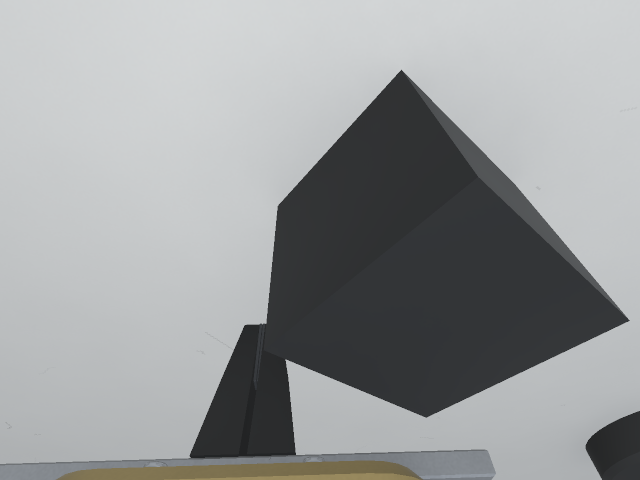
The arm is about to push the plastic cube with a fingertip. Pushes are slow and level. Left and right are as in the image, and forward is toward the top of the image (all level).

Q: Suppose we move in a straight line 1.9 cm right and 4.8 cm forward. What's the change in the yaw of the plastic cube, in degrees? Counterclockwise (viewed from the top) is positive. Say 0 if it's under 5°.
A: -27
